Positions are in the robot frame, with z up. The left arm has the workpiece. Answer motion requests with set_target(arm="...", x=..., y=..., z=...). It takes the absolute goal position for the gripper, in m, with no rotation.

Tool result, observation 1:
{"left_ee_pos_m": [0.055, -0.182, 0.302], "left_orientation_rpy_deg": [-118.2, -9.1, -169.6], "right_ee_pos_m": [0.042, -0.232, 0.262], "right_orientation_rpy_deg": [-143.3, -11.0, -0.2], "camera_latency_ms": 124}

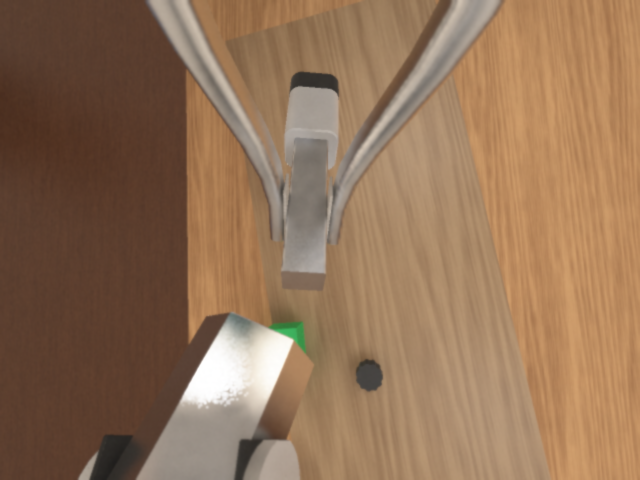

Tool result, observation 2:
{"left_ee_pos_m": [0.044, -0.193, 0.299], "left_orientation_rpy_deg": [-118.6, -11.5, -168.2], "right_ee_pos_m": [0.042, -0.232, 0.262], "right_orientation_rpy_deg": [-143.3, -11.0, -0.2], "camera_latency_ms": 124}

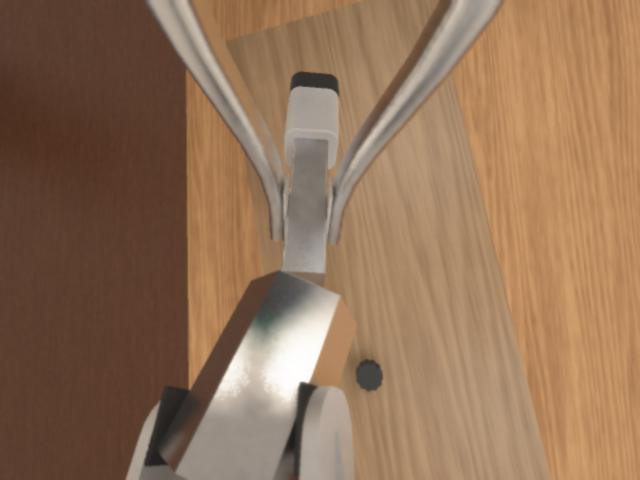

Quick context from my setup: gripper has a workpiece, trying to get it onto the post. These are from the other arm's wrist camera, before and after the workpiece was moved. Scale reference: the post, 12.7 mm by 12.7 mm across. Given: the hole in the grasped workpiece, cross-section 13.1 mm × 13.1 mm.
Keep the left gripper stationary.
set_target(arm="left", x=0.044, y=-0.193, z=0.299)
